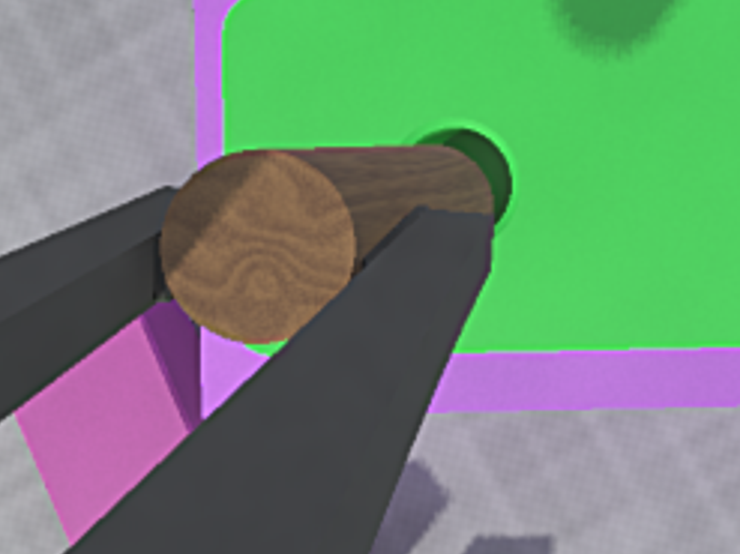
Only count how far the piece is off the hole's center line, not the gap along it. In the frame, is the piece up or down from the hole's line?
It's down from the line in the frame.
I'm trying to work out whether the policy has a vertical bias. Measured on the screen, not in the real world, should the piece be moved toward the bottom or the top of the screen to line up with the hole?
Top
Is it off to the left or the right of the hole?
right
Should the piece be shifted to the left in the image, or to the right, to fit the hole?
It should be shifted to the left.
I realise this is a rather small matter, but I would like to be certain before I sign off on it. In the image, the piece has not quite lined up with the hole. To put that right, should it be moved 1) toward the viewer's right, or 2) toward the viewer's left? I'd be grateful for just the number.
2
